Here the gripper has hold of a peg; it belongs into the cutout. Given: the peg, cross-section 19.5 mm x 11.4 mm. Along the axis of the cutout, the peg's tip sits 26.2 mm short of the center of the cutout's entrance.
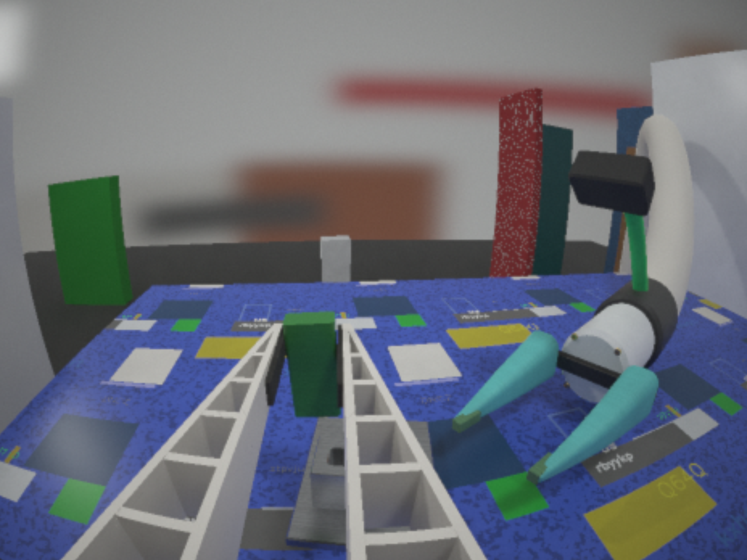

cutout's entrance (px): (350, 456)
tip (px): (318, 409)
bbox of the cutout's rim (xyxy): [327, 446, 372, 467]
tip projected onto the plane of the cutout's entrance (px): (319, 451)
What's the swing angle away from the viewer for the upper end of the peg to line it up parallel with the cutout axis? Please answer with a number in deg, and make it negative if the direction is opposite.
0
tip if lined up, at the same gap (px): (351, 414)
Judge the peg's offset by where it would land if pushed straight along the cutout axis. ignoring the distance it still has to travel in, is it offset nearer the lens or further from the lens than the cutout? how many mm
further from the lens, 3.6 mm
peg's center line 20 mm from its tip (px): (314, 370)
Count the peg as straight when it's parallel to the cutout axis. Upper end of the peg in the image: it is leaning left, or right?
left
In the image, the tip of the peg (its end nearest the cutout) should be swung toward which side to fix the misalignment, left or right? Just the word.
left
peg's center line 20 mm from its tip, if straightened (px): (317, 370)
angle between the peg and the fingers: 90°
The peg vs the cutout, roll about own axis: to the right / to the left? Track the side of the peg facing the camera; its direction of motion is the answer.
right
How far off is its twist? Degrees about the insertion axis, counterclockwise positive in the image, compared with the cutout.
+7
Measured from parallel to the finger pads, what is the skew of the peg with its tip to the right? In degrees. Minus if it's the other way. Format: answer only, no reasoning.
3
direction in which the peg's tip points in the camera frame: [0.06, 0.96, 0.27]
